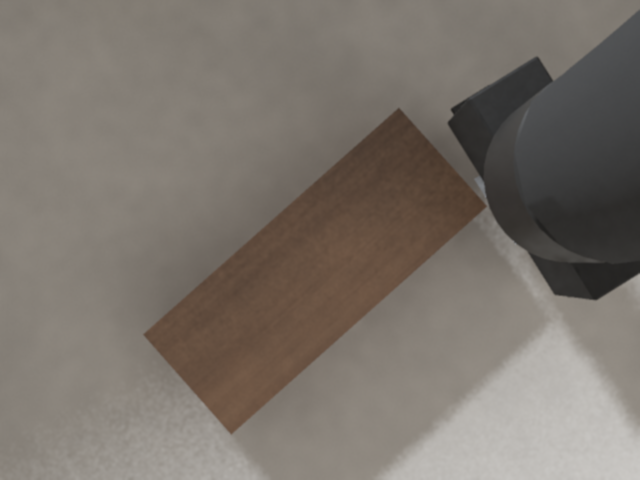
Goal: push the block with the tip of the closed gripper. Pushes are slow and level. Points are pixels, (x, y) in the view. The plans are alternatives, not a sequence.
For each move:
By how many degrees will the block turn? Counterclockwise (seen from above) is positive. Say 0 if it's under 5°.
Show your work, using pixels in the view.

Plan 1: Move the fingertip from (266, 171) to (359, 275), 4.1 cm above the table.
Center of mass: (315, 269)
Looking along the push, its line passes 1.4 cm left of the center of mass.
Pushing on the left turns it clockwise.
Answer: -28

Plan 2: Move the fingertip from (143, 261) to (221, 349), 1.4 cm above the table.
Center of mass: (315, 269)
Looking along the push, its line passes 6.4 cm right of the center of mass.
Pushing on the right turns it counterclockwise.
Answer: 26

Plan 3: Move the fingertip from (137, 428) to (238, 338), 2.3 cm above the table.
Center of mass: (315, 269)
The line of the push goes through the center of mass.
That leaves almost no lever to turn it.
Answer: 0

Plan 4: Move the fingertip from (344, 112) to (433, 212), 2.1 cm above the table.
Center of mass: (315, 269)
Looking along the push, its line passes 6.5 cm left of the center of mass.
Pushing on the left turns it clockwise.
Answer: -34

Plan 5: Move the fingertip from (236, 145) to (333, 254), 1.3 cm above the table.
Center of mass: (315, 269)
Looking along the push, its line passes 1.2 cm left of the center of mass.
Pushing on the left turns it clockwise.
Answer: -10

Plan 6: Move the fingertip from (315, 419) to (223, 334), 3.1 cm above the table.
Center of mass: (315, 269)
Looking along the push, its line passes 5.5 cm left of the center of mass.
Pushing on the left turns it clockwise.
Answer: -28
